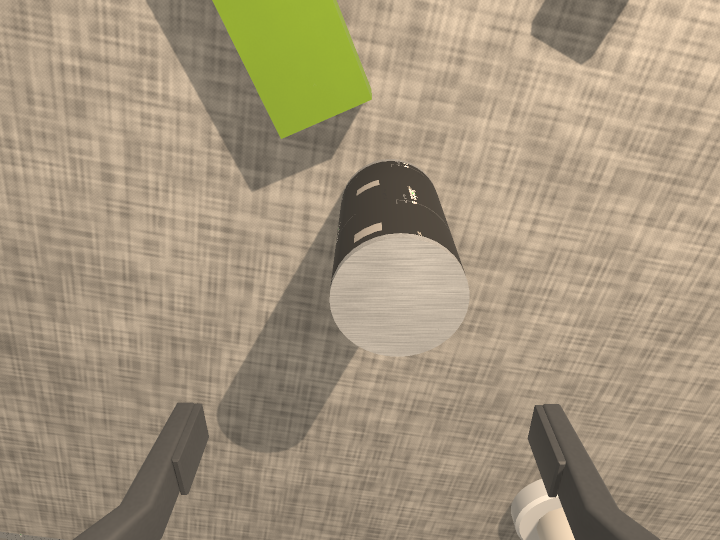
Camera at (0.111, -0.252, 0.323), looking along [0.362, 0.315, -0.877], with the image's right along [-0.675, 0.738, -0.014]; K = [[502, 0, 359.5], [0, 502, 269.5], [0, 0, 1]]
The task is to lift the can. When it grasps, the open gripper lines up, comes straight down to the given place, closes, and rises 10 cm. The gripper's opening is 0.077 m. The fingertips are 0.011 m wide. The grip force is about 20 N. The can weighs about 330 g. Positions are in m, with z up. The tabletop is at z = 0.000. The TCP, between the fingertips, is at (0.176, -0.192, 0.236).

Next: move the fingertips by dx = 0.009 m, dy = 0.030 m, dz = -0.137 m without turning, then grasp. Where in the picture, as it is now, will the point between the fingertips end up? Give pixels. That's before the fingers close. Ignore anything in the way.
(398, 257)

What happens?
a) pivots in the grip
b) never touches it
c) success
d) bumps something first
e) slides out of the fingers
c
